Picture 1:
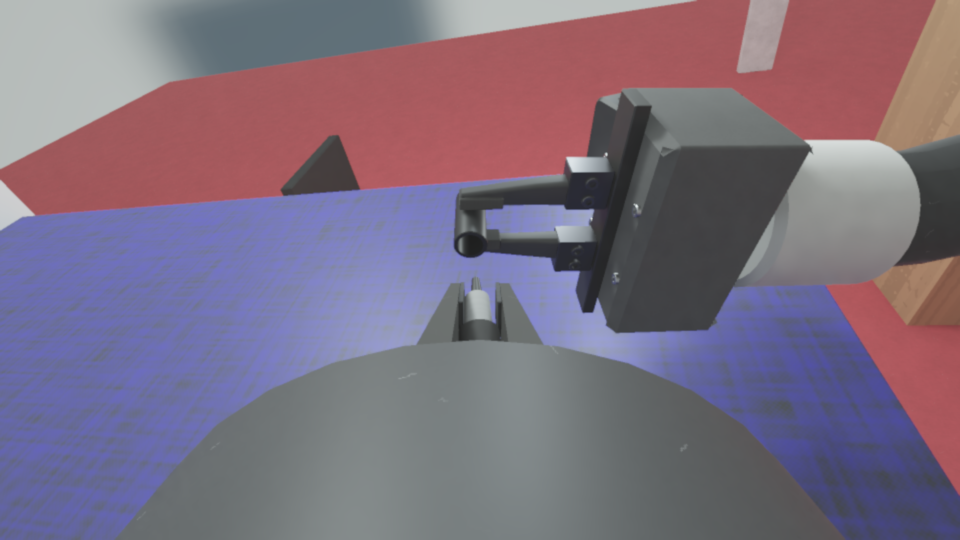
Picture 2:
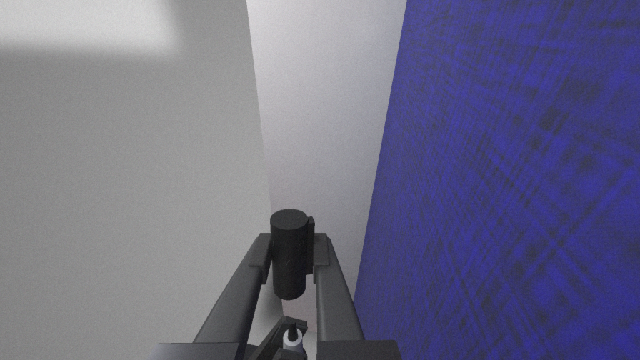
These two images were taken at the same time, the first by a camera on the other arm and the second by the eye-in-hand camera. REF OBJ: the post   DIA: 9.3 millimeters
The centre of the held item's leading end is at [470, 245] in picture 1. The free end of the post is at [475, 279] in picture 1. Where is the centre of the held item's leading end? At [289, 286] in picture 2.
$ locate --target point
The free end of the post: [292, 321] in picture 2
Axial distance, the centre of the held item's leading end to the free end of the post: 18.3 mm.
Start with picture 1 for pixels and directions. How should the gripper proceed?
Tilt the held item's rear end 2° left, pivoting on its leading end. Move the held item 1 mm right and 1 mm farther from the camera. Then guide it straight on.
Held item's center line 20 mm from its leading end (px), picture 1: [470, 216]
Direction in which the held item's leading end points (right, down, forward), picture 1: [0.02, 0.65, -0.76]
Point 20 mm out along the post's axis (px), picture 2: [291, 285]
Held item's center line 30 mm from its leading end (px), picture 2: [289, 224]
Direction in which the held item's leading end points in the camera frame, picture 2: [-0.05, 0.92, 0.40]
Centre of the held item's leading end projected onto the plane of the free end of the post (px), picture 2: [290, 318]
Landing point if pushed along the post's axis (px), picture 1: [472, 277]
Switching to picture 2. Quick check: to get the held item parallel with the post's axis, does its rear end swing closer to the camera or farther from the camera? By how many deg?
Farther, 2°
